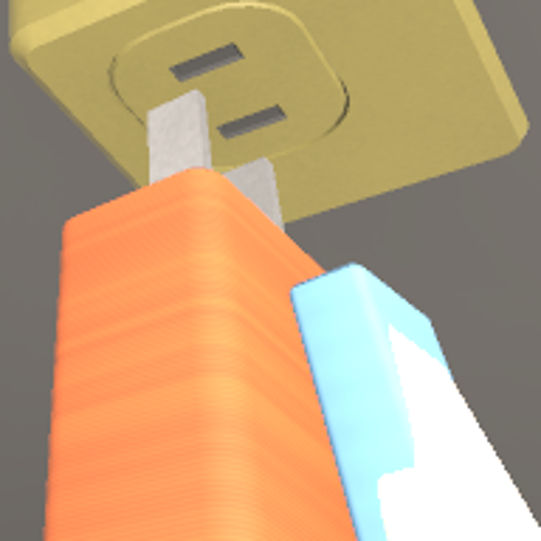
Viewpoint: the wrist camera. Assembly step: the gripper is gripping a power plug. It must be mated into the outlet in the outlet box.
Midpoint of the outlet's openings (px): [229, 93]
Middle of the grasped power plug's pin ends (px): [210, 135]
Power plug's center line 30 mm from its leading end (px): [240, 426]
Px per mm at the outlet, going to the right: 8.9
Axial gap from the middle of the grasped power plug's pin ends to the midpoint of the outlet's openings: 5.6 mm
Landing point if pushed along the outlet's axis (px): [200, 93]
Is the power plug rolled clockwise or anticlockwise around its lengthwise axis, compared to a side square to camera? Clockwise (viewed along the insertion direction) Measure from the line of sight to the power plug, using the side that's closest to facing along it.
Anticlockwise
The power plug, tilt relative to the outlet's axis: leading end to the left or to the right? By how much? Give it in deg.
Right, 5.8°
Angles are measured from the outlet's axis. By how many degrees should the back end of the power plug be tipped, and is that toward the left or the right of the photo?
5.8°, toward the right.
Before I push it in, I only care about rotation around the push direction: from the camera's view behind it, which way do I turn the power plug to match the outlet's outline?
Clockwise
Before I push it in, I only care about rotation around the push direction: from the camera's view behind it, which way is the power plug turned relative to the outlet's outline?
Counterclockwise
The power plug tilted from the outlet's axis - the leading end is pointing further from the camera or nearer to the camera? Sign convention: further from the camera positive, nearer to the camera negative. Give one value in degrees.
6.1
